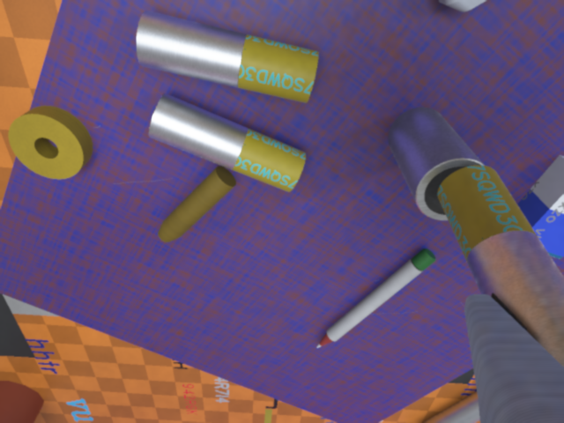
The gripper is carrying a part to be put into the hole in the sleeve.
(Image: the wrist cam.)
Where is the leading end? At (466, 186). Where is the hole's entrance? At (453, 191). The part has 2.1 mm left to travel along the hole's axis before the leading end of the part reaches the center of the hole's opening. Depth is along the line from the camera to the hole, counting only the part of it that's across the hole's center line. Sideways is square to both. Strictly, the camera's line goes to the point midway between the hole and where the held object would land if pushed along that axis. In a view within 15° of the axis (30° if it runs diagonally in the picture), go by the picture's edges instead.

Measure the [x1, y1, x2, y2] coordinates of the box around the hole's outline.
[424, 166, 483, 214]
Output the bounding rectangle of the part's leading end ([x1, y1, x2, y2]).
[437, 164, 497, 206]
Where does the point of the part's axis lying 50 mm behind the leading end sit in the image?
(533, 311)
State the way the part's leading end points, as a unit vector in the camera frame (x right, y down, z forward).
[-0.03, -0.73, 0.69]
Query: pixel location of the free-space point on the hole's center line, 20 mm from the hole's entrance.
(474, 224)
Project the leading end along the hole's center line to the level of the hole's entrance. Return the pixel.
(464, 183)
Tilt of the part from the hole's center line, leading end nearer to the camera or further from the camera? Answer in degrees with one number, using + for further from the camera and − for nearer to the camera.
-11
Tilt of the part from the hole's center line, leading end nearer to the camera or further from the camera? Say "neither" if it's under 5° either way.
nearer
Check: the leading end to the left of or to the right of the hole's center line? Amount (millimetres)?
right, 5 mm
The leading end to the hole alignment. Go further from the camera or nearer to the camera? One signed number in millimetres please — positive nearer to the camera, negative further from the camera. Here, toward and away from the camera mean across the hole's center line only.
-1
